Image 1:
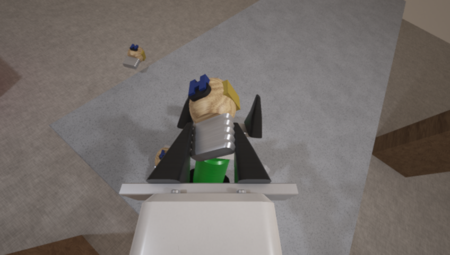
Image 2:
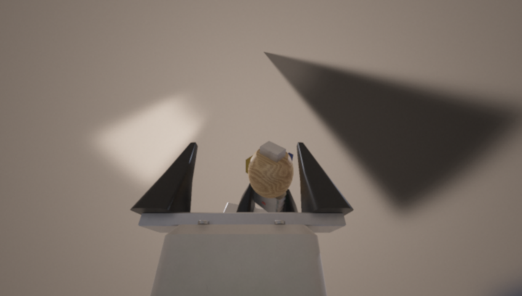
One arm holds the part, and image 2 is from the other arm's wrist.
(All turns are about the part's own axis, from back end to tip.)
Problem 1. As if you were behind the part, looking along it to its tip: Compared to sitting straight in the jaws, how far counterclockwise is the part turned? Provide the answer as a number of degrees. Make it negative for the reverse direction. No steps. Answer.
+29

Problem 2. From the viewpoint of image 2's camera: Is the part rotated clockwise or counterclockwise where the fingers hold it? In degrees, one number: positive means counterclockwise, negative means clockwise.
-29

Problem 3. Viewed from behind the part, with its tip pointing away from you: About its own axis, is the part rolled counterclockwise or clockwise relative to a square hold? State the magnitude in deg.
29° counterclockwise

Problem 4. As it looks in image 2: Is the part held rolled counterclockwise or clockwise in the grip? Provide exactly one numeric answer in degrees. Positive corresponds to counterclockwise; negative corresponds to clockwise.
-29
